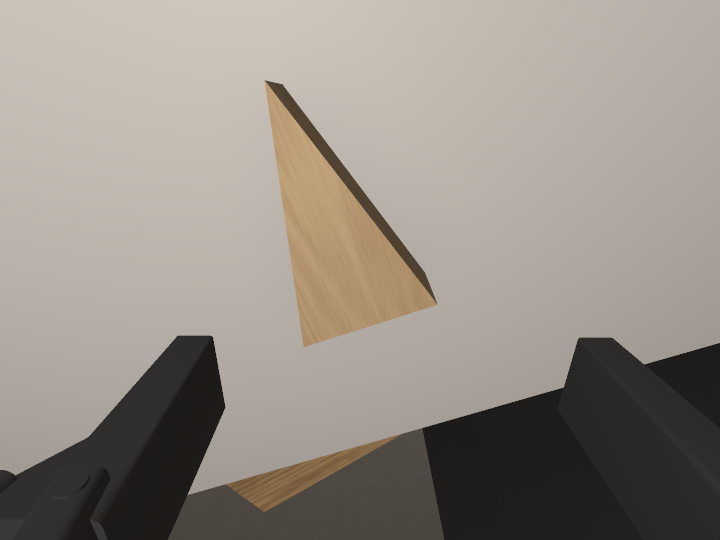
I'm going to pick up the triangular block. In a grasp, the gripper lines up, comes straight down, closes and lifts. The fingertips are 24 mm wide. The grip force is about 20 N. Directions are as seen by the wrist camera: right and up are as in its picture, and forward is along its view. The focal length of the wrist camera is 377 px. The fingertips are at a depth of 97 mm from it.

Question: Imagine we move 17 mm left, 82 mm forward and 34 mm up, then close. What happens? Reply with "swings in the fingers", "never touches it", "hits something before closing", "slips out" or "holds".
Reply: holds

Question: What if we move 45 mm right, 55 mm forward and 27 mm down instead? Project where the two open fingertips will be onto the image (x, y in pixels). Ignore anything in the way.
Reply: (382, 404) and (604, 405)

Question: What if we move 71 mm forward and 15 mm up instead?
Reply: (278, 295) and (480, 297)

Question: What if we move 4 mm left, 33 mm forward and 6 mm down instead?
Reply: (243, 365) and (502, 366)
